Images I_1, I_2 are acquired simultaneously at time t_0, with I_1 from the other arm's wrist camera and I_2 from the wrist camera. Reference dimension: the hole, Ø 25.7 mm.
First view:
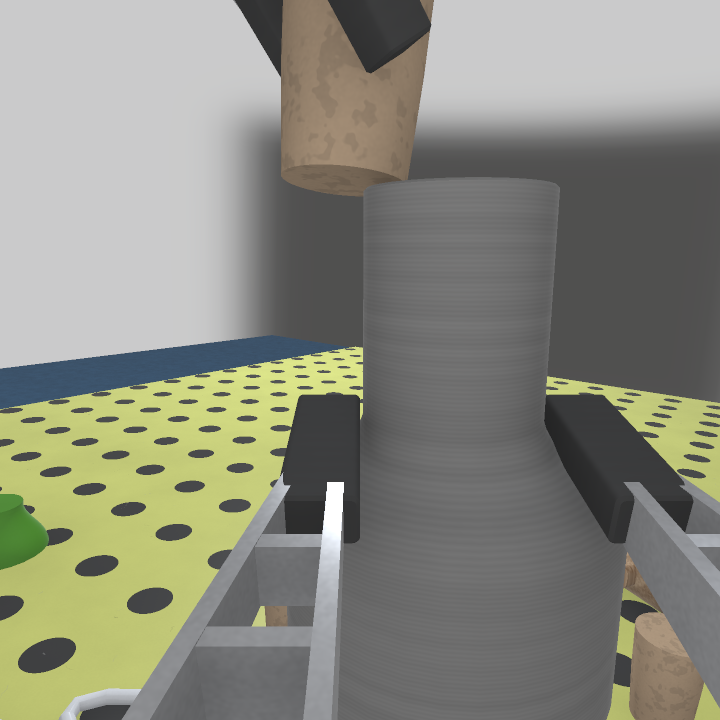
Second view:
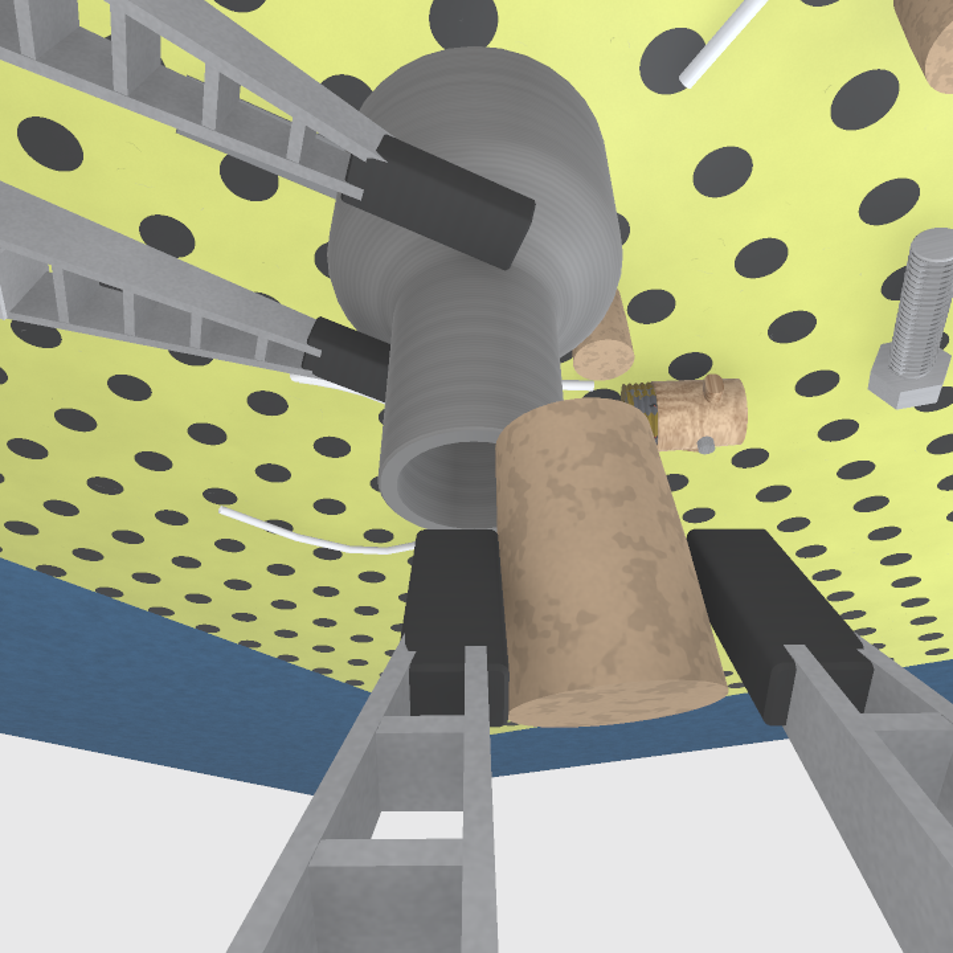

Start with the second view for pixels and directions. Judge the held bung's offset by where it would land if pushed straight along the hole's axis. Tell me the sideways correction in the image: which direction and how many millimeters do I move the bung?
Left, 16 mm

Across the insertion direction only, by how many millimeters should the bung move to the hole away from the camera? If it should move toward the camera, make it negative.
+14 mm

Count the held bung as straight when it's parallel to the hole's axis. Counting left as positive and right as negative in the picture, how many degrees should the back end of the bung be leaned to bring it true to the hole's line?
4°

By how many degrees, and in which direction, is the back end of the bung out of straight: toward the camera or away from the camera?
7°, away from the camera

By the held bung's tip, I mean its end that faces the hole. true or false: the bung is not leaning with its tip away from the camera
true

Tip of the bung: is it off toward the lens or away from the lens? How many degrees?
Toward the lens, 7°
